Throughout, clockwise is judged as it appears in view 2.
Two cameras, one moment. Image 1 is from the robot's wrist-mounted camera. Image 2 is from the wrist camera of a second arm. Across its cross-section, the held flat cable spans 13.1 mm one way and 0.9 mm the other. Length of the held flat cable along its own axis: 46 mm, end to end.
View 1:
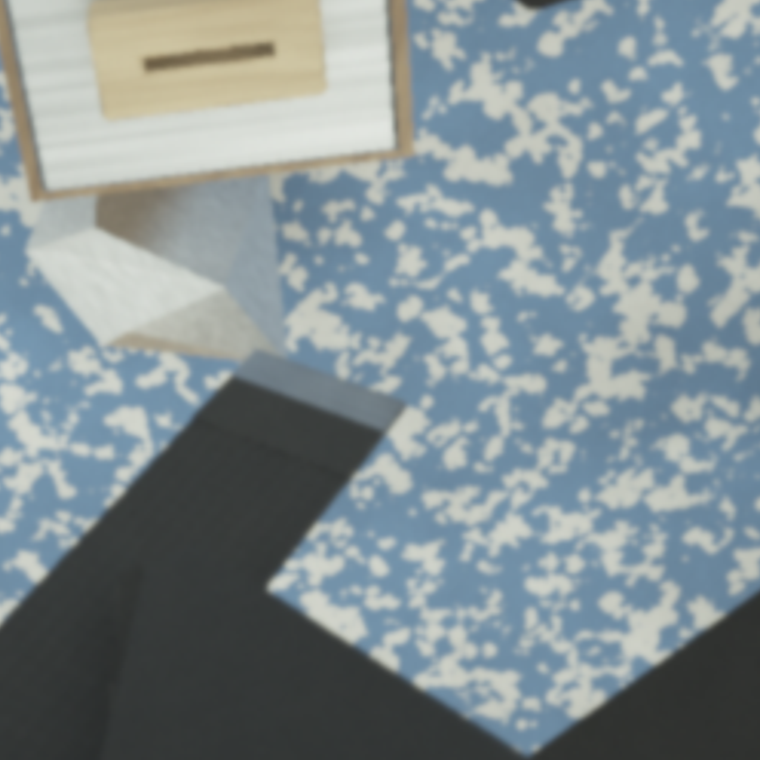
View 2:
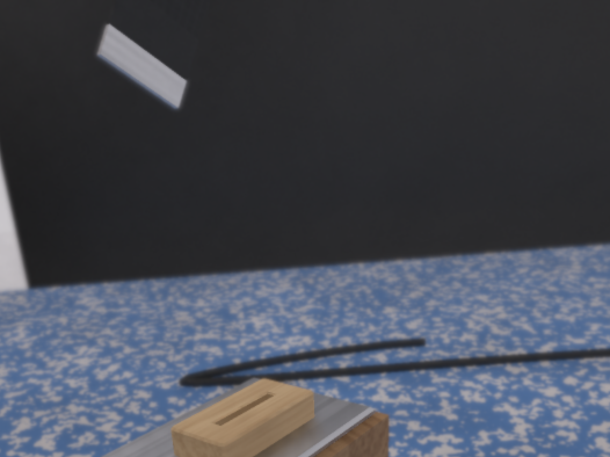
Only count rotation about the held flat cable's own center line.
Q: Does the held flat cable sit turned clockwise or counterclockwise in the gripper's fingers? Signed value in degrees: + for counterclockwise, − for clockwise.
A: 32.2
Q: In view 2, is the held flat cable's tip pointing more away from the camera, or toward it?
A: toward
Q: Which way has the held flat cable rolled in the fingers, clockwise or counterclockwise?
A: counterclockwise
